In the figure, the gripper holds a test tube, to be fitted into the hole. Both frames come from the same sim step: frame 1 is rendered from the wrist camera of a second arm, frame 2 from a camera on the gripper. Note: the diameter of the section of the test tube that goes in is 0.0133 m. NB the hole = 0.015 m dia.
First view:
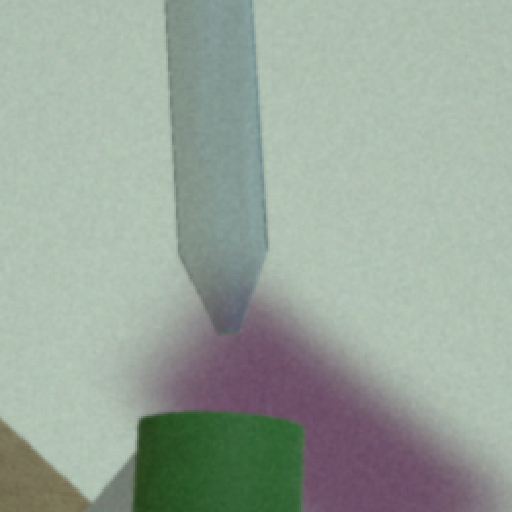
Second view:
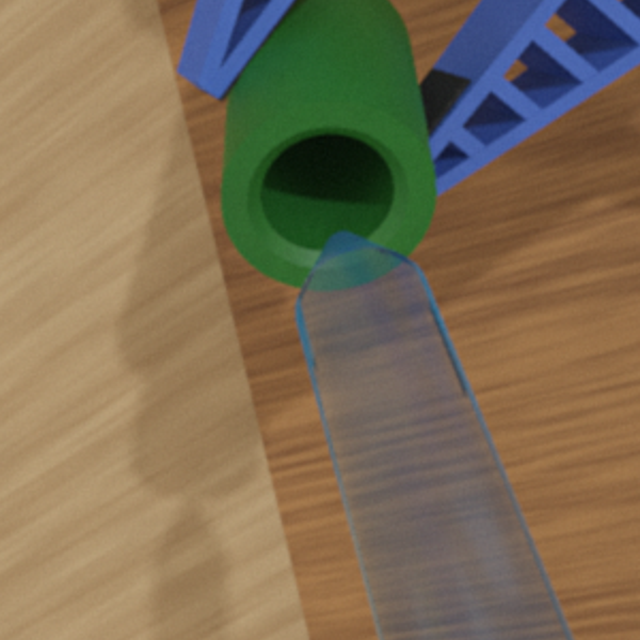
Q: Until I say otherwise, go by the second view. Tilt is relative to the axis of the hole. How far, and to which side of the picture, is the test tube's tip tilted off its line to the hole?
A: 7° to the left

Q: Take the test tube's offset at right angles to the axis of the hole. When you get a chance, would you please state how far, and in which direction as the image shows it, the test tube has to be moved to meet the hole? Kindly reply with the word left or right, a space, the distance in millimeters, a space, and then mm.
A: left 1.3 mm

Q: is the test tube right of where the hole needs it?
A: yes

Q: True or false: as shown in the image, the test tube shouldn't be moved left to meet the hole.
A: False

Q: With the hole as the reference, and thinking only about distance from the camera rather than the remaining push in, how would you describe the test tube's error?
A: Closer to the camera than the target

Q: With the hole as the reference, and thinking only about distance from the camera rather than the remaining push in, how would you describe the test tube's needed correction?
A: Further from the camera
